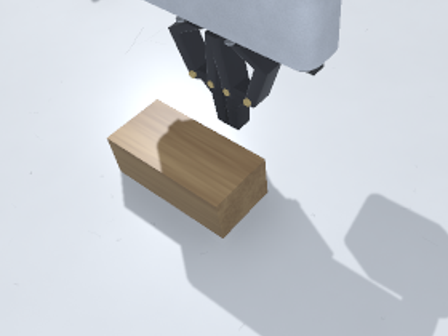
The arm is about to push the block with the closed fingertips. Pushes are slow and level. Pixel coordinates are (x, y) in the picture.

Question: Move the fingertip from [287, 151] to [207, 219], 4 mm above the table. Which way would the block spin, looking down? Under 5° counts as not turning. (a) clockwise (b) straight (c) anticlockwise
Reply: a
